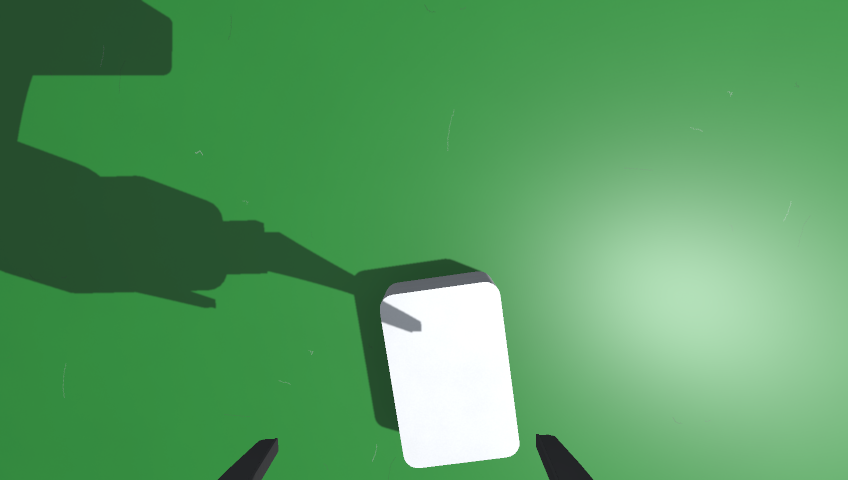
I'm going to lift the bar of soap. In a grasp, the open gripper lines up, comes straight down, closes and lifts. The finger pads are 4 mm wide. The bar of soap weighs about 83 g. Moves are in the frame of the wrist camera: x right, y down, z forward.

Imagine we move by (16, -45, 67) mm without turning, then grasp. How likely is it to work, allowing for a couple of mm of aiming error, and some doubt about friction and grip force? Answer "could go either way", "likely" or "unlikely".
unlikely

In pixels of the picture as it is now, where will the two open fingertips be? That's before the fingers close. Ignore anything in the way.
(362, 277) and (531, 273)

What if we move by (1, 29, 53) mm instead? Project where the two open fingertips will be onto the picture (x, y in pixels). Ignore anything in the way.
(324, 451) and (506, 448)

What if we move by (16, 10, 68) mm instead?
(363, 393) and (531, 390)
